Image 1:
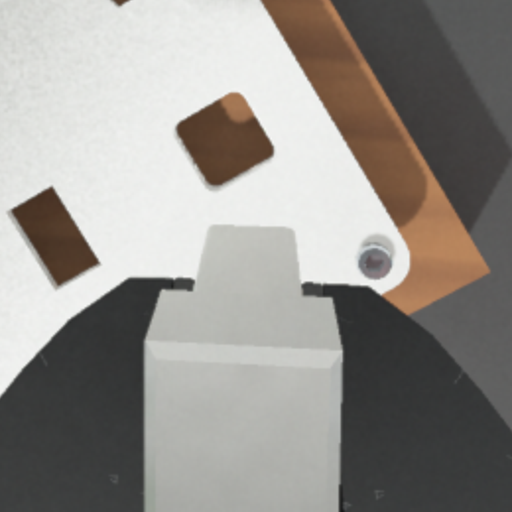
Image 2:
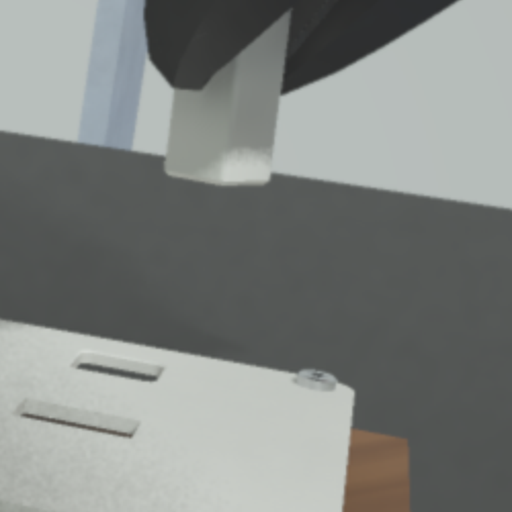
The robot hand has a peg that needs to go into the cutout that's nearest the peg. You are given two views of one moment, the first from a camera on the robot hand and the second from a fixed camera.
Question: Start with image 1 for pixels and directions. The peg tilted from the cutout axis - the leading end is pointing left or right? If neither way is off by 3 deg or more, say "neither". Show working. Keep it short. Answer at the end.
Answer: Leading end at (250, 267)
30 mm back along its center line: (244, 385)
If it were straight, that would be at (248, 398)
The difference has a component of 5.3 px left
At about 11.42 px/mm, that's 5.3 / 11.42 = 0.5 mm
Its rear end leans asin(0.5 / 30) = 1° that way, so its leading end points right
Final answer: neither
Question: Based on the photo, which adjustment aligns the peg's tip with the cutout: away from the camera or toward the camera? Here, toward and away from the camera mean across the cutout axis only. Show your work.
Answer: Image 1: leading end at (250, 267), cutout at (224, 141)
Image 2: leading end at (216, 179), cutout at (117, 365)
Let g be the gap along the axis, d the offset away from image 1's camera, and s the offset to the right in image 1
s ≈ 4.8 mm
In image 1 it looks 14.7 mm out along the axis: 0.24 g + 0.97 d - 0.07 s = 14.7
In image 2 it looks 27.5 mm out along the axis: 0.97 g - 0.15 d + 0.17 s = 27.5
Solving: g = 28.8 mm, d = 8.4 mm
Final answer: Toward
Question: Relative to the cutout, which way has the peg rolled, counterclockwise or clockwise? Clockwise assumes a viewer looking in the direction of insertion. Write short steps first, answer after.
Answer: Across its leading end, its midline runs from (211, 265) to (289, 268)
Matched to the cutout, that would run from (217, 285) to (284, 248)
So it's rolled about 31° clockwise
Final answer: Clockwise
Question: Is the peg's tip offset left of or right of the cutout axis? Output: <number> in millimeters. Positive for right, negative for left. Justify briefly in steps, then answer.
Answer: Leading end at (250, 267), cutout at (224, 141)
Gap along the axis ≈ 28.7 mm
Pushed straight in, it lands at (251, 196)
Its miss has a component of 30.9 px right
Scale that way ≈ 6.46 px/mm
Offset = 30.9 / 6.46 = 4.8 mm
Final answer: 4.8
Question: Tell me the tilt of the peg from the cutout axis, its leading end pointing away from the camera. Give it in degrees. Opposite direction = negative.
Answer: 2
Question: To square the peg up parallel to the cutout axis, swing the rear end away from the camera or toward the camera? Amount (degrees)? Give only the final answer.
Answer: Away, 2 deg
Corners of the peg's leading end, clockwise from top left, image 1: (212, 227), (290, 230), (289, 306), (211, 303)
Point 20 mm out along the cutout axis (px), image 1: (219, 177)
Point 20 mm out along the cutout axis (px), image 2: (138, 229)
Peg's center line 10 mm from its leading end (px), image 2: (225, 107)
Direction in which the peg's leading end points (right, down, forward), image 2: [-0.09, 0.98, 0.17]
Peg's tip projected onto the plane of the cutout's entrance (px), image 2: (183, 379)
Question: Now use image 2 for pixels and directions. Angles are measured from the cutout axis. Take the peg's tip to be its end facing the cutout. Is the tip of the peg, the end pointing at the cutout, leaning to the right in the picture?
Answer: Yes
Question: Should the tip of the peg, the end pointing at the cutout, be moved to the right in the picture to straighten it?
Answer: No
